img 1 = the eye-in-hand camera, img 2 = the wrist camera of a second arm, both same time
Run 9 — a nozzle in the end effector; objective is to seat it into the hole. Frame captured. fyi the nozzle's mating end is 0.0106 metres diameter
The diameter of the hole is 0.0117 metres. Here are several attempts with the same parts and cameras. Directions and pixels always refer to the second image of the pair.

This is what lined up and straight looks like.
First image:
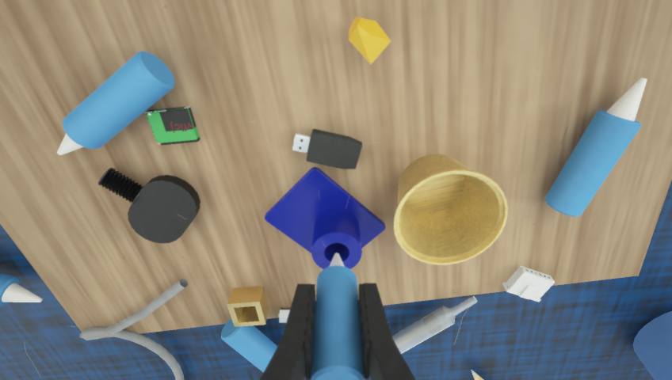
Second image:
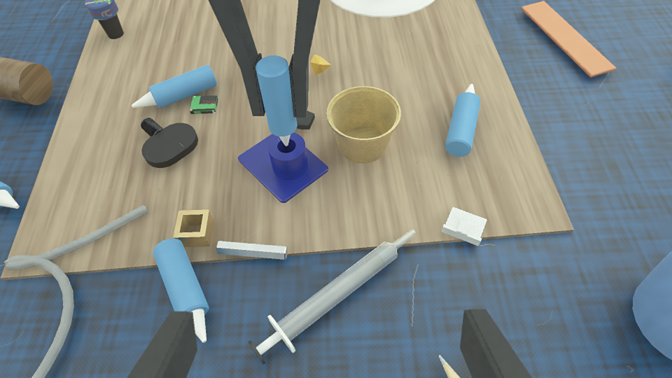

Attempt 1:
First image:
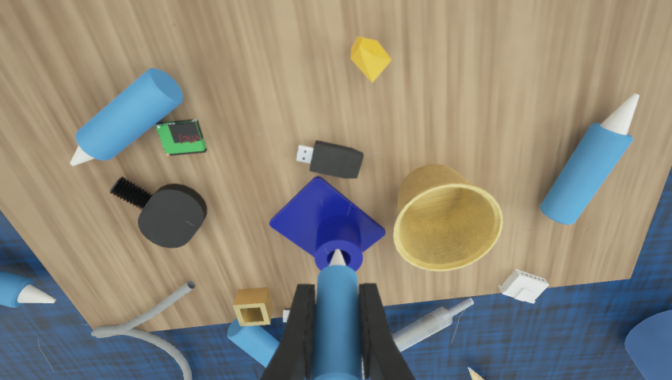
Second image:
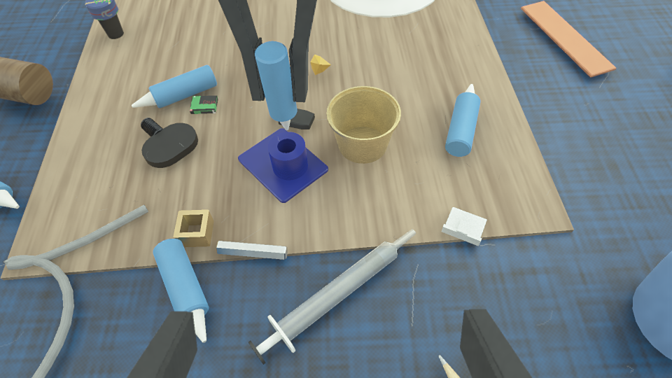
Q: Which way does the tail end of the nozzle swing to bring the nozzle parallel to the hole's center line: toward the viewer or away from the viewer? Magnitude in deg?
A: Away, 3°
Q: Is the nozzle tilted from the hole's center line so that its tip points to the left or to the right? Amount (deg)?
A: Right, 1°

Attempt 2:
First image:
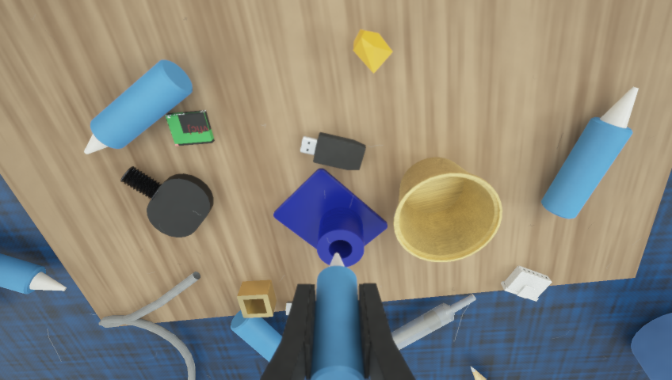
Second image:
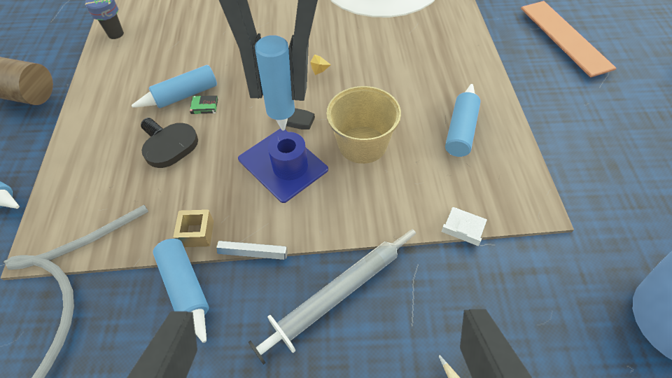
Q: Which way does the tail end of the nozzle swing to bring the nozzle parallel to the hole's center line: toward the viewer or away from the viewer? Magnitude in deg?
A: 0°
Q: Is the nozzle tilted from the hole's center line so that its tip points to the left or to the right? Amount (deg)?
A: Left, 2°

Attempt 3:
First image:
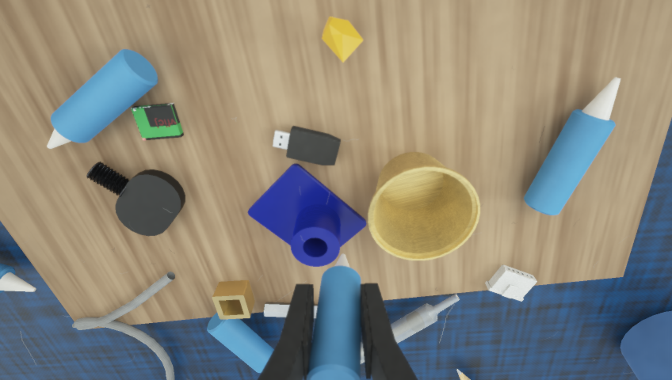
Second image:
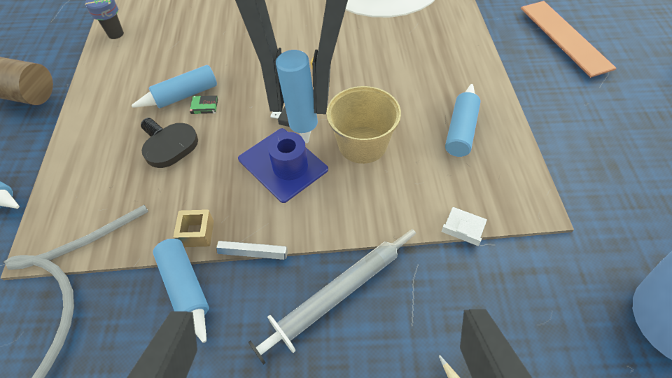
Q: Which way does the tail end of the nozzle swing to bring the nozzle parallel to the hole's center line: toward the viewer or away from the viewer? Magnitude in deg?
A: Toward, 1°
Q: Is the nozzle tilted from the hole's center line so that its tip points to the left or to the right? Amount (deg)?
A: Right, 2°

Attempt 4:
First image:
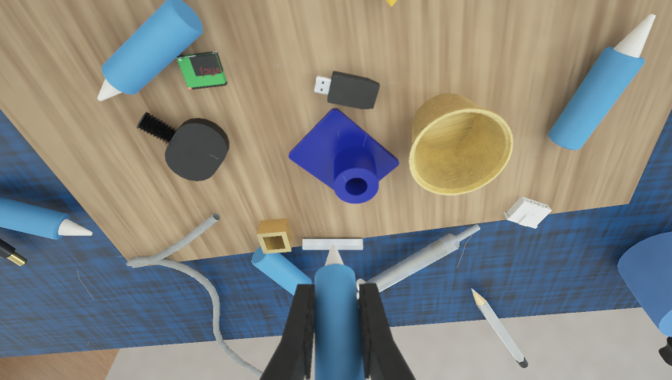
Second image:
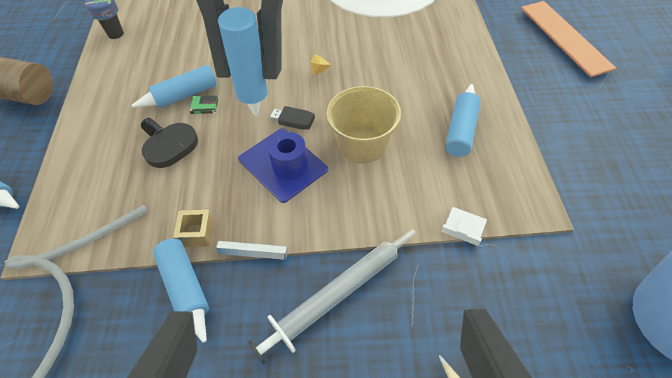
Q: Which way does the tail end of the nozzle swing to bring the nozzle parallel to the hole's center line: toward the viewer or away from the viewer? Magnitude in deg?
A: Away, 2°
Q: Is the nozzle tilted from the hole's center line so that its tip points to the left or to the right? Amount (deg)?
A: Left, 2°
